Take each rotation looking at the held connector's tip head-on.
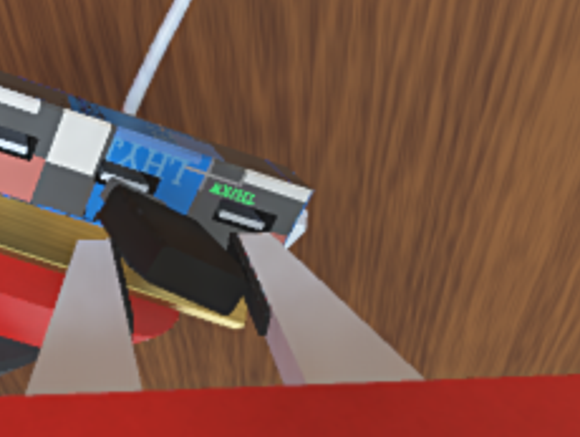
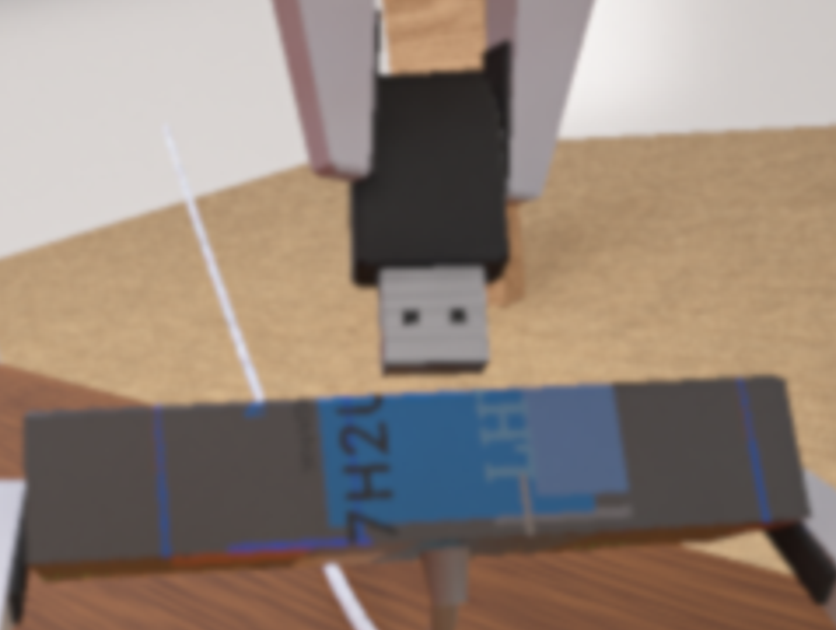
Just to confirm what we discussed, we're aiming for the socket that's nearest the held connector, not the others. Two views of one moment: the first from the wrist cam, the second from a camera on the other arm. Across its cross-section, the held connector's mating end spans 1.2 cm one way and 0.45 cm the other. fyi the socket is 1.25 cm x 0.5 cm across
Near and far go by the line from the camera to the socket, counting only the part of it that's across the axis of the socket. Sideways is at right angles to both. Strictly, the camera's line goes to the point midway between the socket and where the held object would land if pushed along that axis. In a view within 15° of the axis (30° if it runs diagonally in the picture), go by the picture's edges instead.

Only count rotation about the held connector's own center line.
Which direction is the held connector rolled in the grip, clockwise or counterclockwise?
counterclockwise
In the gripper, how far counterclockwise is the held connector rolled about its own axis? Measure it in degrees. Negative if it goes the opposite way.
29
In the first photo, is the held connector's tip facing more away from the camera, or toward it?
away
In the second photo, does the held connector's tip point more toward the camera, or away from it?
toward
